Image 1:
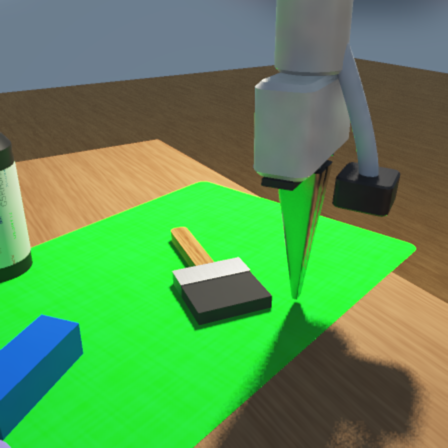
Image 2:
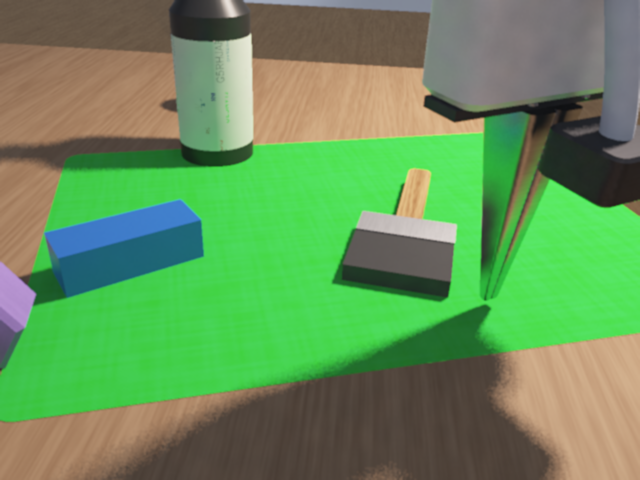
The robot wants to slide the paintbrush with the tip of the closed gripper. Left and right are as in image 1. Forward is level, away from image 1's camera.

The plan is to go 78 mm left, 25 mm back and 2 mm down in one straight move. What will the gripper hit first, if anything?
The paintbrush
